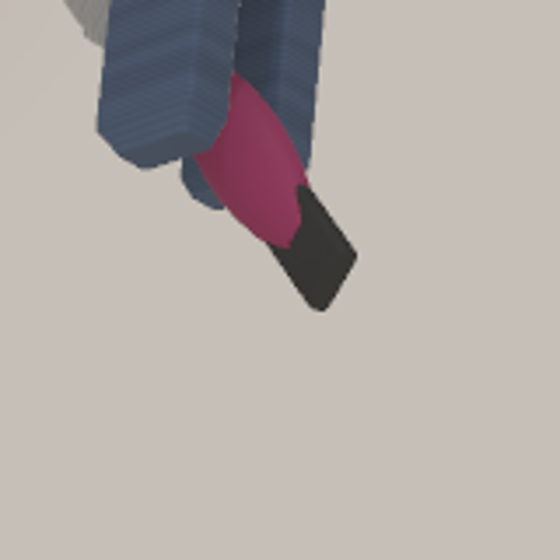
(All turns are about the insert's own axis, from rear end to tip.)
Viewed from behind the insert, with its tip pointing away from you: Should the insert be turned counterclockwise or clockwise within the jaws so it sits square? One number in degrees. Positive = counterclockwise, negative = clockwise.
13
